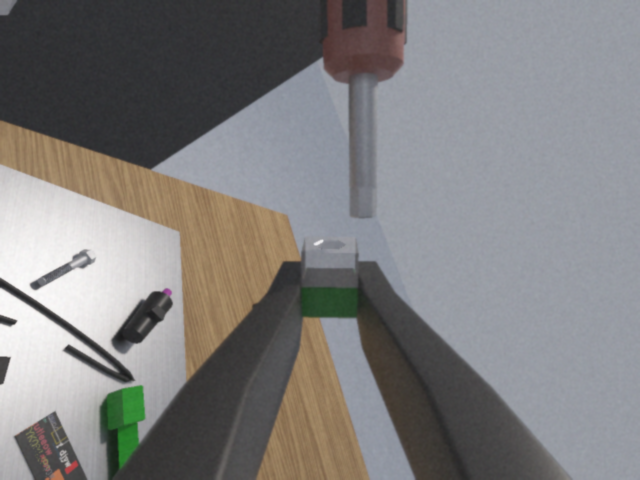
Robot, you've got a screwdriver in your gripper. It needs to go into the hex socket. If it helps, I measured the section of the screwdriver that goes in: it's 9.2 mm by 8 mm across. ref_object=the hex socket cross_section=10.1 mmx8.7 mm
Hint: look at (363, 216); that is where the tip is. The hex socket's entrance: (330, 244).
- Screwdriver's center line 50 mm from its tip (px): (363, 57)
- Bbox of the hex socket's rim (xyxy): [316, 240, 343, 248]
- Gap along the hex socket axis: 9.7 mm
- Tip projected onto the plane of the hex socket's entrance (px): (362, 244)
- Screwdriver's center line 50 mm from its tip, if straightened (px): (368, 52)
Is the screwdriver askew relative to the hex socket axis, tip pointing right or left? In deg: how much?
Right, 2°
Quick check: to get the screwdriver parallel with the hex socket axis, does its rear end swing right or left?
Right
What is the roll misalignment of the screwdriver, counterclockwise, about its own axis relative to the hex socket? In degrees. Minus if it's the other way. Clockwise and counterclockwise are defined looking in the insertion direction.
6
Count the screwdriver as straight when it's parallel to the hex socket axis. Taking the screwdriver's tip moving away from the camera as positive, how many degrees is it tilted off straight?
-7°
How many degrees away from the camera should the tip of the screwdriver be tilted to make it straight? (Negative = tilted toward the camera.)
7°
